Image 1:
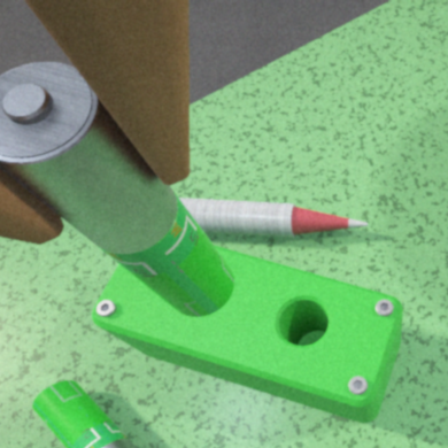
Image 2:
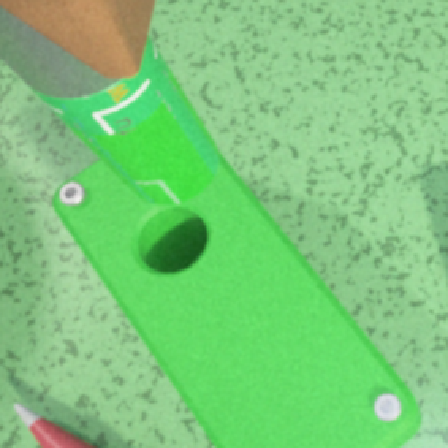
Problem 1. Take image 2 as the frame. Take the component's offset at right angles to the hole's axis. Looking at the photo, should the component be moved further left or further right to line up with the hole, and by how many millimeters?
Further left, 16.0 mm

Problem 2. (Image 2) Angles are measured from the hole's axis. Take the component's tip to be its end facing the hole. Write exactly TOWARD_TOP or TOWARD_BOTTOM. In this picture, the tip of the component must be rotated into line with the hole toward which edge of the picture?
TOWARD_TOP

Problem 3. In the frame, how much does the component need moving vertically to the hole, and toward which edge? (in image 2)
1.7 mm, toward the top edge

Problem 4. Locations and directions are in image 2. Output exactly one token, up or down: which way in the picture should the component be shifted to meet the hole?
up
